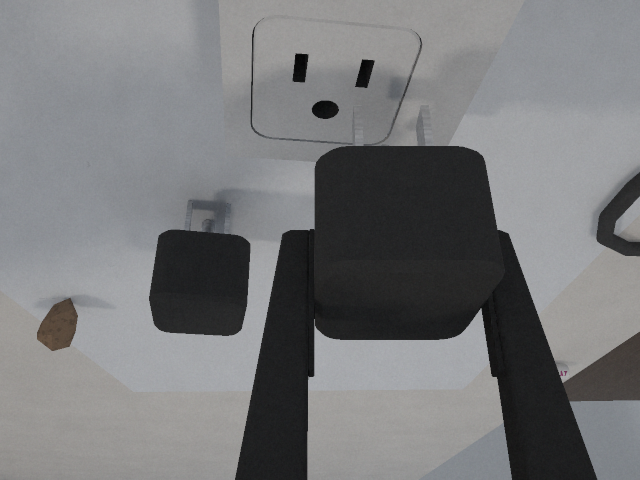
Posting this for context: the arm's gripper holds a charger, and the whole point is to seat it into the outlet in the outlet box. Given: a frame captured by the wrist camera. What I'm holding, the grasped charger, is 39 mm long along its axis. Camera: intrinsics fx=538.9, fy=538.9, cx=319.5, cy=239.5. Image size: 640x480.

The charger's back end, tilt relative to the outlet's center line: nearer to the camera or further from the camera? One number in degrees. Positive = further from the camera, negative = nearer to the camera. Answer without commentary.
0
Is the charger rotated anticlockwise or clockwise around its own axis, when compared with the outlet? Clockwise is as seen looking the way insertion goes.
anticlockwise
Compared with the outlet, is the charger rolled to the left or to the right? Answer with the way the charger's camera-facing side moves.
left
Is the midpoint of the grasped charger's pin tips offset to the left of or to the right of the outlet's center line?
right
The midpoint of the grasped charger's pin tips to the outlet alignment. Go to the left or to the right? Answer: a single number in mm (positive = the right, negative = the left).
-11
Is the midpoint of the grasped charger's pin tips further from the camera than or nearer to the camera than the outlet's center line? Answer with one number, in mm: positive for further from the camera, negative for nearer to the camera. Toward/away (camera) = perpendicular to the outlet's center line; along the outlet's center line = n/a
+5
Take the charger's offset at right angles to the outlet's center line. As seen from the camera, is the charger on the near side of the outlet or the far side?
far
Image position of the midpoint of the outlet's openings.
x=329, y=90
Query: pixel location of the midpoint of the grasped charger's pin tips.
x=386, y=132
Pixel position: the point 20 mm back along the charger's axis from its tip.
x=392, y=216
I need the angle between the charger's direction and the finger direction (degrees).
0°
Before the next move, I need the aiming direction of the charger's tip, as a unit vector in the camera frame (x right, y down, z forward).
[0.00, -0.88, 0.48]
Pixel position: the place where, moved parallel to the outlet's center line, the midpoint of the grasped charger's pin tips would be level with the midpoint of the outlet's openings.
x=383, y=103
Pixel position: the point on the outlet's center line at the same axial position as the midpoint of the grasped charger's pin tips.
x=329, y=119
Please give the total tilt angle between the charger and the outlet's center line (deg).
1°
